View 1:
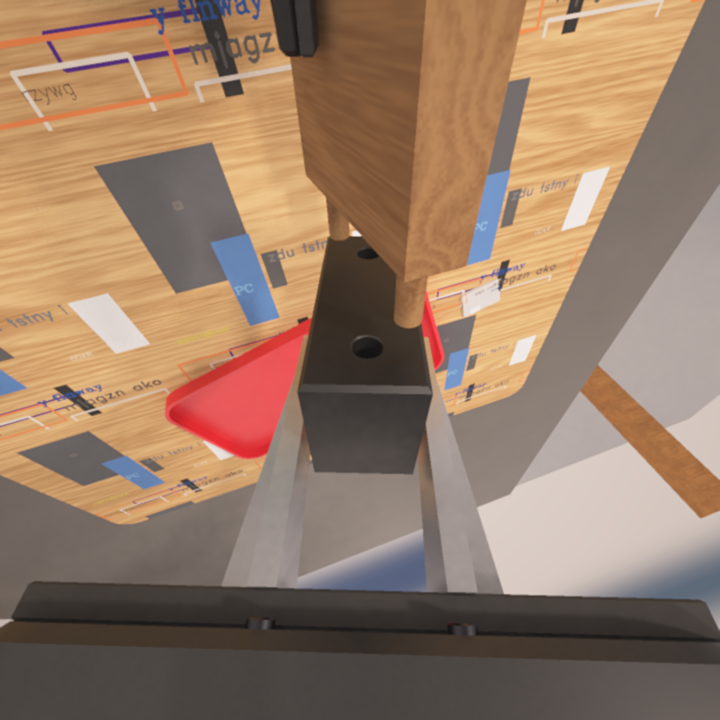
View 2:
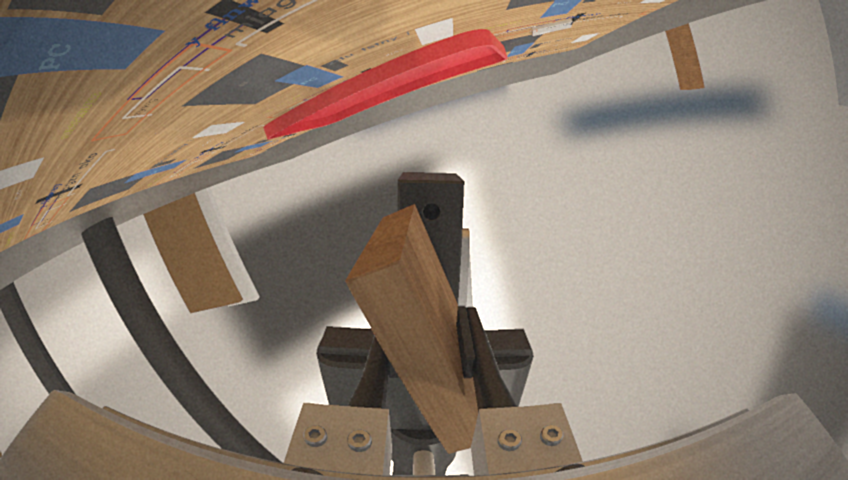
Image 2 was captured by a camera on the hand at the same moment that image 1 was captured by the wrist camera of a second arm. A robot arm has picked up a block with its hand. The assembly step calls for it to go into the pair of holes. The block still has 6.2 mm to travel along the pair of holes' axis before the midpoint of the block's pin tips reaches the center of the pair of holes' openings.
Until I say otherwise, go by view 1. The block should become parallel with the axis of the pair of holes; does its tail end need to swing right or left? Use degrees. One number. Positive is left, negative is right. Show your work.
Leading end at x=368, y=272
30 mm back along its center line: x=366, y=135
If it were straight, that would be at x=370, y=134
The difference has a component of 4.3 px left
At about 5.19 px/mm, that's 4.3 / 5.19 = 0.8 mm
Its tail end leans asin(0.8 / 30) = 2° that way, so its leading end points right
Answer: -2
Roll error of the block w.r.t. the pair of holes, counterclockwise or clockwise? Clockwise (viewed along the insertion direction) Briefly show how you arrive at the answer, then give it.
Across its leading end, its midline runs from x=357, y=274 to x=378, y=269
Matched to the pair of holes, that would run from x=357, y=272 to x=379, y=272
So it's rolled about 24° counterclockwise
Answer: counterclockwise
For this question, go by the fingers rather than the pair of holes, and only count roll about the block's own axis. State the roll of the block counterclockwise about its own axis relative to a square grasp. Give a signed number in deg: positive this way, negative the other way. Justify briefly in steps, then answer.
Across its leading end, its midline runs from x=357, y=274 to x=378, y=269
Square in the fingers, that would run from x=357, y=272 to x=379, y=272
So it's rolled about 24° counterclockwise
Answer: 24
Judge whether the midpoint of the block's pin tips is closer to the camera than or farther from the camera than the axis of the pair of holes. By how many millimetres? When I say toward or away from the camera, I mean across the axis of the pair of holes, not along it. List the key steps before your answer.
View 1: leading end at x=368, y=272, pair of holes at x=367, y=292
View 2: leading end at x=430, y=266, pair of holes at x=430, y=260
Let g be the gap along the axis, d the offset away from view 1's camera, and s the offset to the right in view 1
s ≈ 0.0 mm
In view 1 it looks 5.0 mm out along the axis: 0.83 g + 0.56 d = 5.0
In view 2 it looks 2.3 mm out along the axis: 0.35 g - 0.93 d + 0.08 s = 2.3
Solving: g = 6.1 mm, d = -0.2 mm
Answer: 0.2 mm closer
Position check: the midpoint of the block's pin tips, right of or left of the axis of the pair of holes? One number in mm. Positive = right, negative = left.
0.0
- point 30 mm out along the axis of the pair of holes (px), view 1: x=370, y=169
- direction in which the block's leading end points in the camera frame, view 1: [0.03, 0.69, 0.72]
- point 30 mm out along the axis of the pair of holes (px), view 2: x=432, y=290
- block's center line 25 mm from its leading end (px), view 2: x=430, y=292
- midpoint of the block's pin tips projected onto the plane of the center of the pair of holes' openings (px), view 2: x=430, y=260
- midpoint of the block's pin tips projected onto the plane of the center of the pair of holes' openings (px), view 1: x=367, y=292
